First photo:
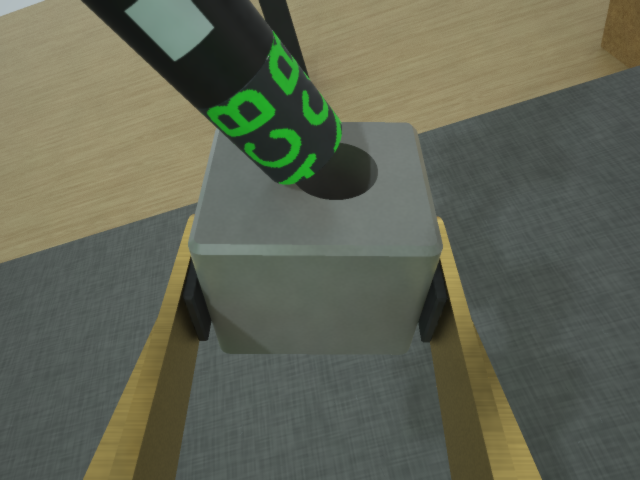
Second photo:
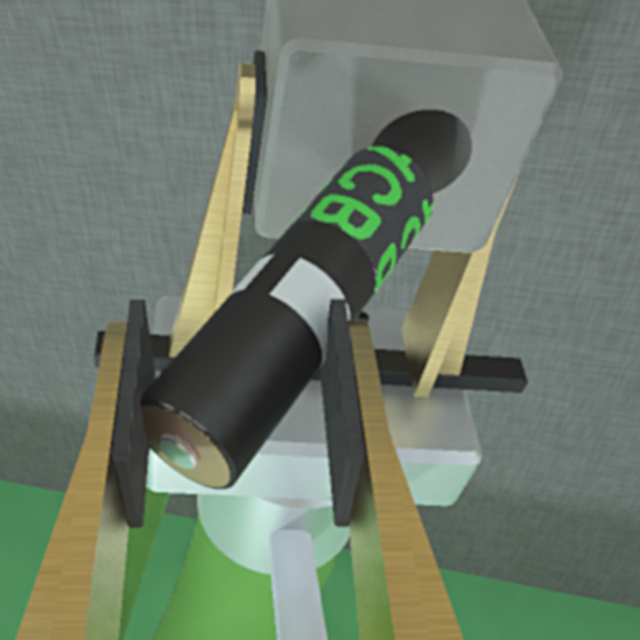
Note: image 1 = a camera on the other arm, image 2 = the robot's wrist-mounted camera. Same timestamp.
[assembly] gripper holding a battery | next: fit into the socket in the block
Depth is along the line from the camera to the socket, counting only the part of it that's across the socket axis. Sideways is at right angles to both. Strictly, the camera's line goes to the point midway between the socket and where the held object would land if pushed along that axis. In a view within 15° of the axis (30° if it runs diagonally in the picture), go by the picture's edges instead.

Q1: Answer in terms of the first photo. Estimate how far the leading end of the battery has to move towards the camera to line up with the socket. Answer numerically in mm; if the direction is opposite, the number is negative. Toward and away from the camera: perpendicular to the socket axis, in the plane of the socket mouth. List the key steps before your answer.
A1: The first photo: tip at [303, 147], socket at [334, 169]
The second photo: tip at [387, 191], socket at [419, 156]
Let g be the gap along the axis, d the offset away from the first photo's camera, and s the offset to the right in the first photo
s ≈ -6.5 mm
In the first photo it looks 4.1 mm out along the axis: 0.76 g + 0.65 d + 0.03 s = 4.1
In the second photo it looks 4.1 mm out along the axis: 0.59 g - 0.71 d + 0.39 s = 4.1
Solving: g = 8.0 mm, d = -2.7 mm
So: -2.7

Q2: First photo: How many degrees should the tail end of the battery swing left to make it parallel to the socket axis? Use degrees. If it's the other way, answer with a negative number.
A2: -32

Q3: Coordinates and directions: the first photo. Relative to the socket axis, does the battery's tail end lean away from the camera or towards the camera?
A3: Towards
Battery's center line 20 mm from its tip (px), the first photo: [239, 76]
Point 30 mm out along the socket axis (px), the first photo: [340, 34]
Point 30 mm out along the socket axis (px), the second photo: [447, 264]
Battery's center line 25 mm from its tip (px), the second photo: [320, 274]
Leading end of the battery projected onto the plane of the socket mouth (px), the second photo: [382, 165]
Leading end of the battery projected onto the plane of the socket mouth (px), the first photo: [304, 177]
